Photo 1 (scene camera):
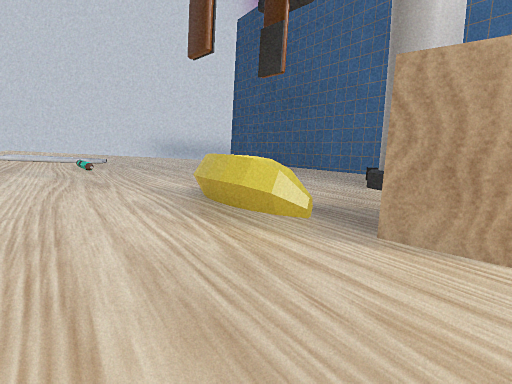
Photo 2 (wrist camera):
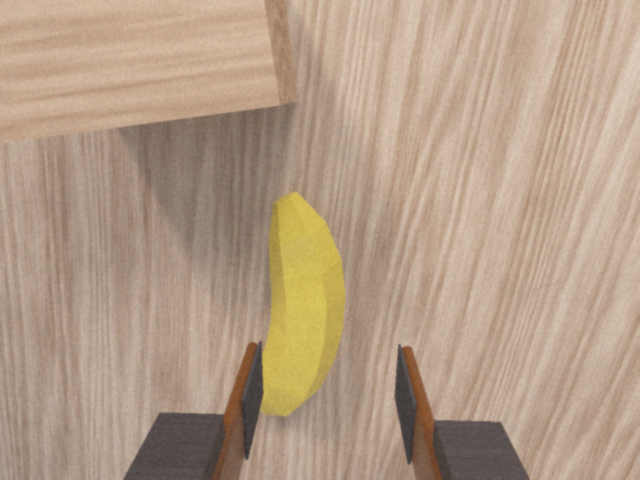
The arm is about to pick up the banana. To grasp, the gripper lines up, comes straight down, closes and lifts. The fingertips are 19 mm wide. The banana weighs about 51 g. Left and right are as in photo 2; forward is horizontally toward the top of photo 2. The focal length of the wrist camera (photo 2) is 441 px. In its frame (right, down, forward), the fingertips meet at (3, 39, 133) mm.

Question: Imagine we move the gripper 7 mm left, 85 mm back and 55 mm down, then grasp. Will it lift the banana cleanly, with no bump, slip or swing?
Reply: No

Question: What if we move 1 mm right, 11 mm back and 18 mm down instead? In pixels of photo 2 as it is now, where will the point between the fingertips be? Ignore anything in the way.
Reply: (333, 365)

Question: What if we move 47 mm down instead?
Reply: (330, 299)

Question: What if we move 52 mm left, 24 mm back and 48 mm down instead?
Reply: (208, 348)

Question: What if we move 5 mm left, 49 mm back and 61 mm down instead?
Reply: (319, 380)

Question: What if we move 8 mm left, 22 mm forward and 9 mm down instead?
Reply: (305, 289)

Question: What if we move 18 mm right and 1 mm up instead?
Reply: (389, 373)
